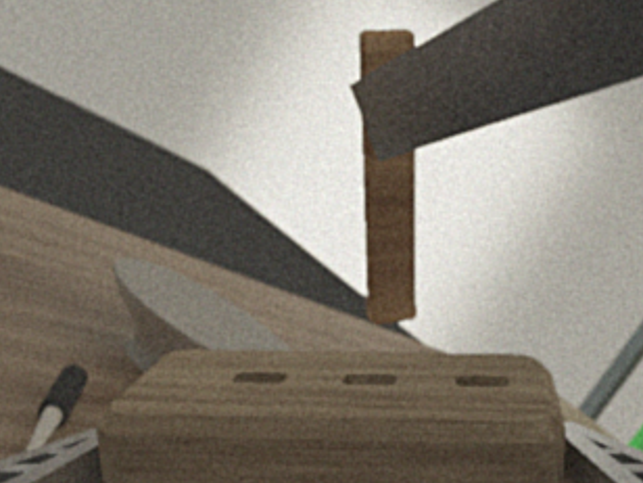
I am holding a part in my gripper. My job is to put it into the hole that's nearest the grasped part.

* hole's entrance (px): [370, 379]
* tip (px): [391, 318]
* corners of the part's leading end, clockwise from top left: [369, 315], [409, 312], [414, 320], [373, 324]
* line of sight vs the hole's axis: 73 degrees
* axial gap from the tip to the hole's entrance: 9.4 mm
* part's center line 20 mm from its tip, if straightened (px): [390, 187]
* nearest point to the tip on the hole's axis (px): [369, 321]
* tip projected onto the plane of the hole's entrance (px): [392, 375]

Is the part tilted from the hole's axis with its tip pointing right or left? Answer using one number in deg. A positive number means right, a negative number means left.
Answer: 1

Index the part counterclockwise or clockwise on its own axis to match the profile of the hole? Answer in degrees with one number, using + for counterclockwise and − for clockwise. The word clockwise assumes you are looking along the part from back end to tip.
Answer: -16

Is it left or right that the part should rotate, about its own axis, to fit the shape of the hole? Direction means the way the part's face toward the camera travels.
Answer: left

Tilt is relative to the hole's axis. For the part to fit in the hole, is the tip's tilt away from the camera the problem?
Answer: Yes
